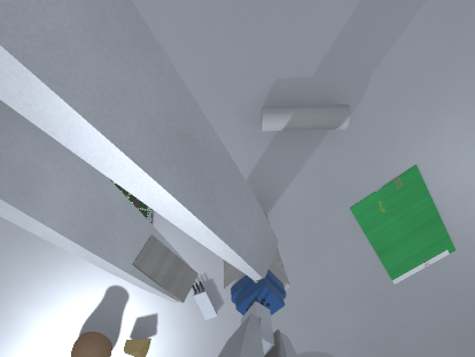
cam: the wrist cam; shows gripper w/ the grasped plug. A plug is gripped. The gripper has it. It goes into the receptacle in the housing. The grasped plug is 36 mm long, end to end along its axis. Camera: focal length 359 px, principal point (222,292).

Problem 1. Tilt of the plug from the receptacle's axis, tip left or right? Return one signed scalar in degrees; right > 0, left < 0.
2

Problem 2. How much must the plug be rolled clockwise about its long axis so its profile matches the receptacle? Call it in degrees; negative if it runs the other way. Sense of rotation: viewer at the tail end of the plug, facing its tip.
13

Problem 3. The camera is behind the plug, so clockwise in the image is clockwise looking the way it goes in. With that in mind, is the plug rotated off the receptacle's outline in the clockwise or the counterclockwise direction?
It's rotated off in the counterclockwise direction.

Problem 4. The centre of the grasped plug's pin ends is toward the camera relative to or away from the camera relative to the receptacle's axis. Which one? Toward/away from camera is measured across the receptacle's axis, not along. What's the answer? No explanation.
Toward

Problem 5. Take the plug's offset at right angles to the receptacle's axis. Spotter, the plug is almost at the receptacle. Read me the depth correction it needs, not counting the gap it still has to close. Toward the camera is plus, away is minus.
-1.4 mm
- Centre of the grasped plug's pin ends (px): (254,305)
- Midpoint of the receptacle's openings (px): (260,306)
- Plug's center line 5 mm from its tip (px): (255,311)
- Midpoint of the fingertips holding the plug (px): (257,336)
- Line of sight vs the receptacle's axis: 34°
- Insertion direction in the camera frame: [0.00, -0.51, 0.86]
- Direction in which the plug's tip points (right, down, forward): [0.05, -0.45, 0.89]
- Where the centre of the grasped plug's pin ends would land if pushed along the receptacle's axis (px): (254,305)
